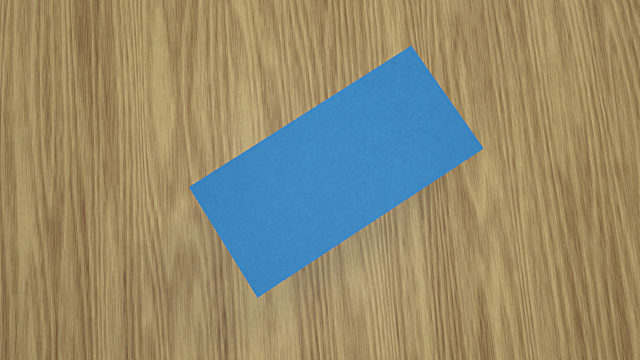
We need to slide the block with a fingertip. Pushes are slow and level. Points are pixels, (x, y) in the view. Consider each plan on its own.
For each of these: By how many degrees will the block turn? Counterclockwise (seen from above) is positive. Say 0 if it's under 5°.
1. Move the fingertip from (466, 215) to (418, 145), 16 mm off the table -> 20
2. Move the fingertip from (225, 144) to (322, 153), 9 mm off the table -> 0
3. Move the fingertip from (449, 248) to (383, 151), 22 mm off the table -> 23
